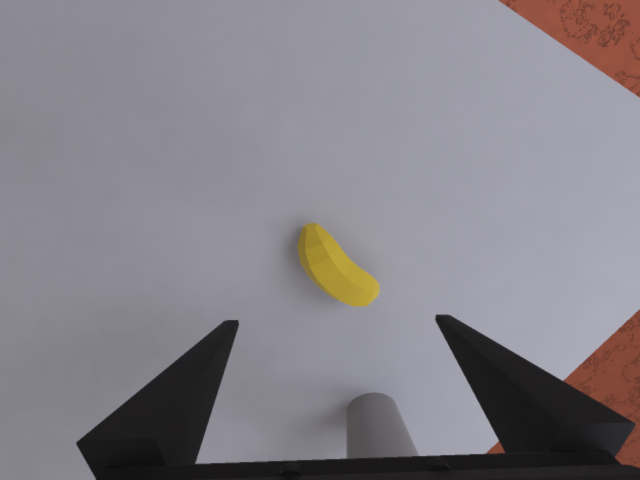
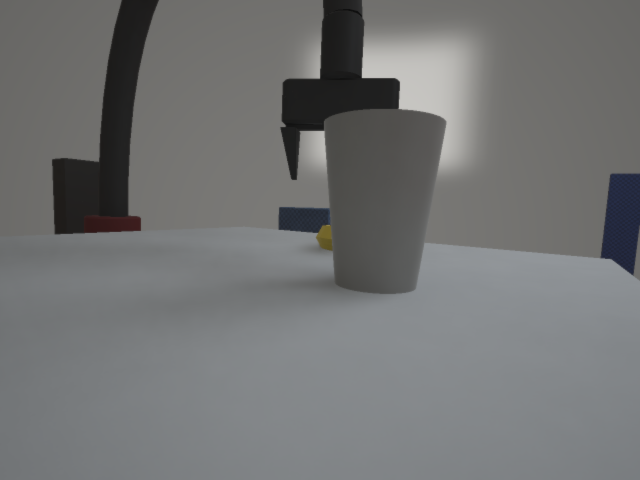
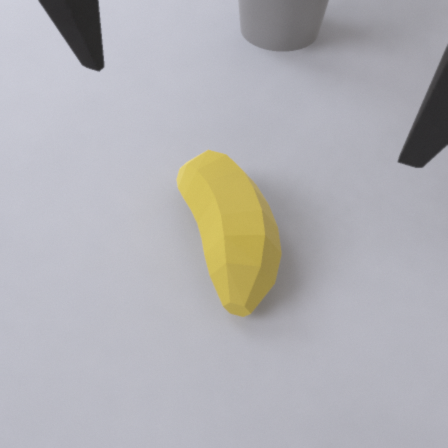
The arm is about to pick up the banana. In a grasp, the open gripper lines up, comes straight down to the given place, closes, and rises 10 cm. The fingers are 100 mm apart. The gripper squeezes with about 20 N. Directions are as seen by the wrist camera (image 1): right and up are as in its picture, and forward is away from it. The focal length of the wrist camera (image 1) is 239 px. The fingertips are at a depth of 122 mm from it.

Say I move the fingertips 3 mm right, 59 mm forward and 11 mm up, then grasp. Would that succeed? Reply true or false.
false

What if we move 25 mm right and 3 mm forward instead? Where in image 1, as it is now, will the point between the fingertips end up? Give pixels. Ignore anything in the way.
(384, 318)

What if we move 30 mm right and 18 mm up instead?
(396, 284)
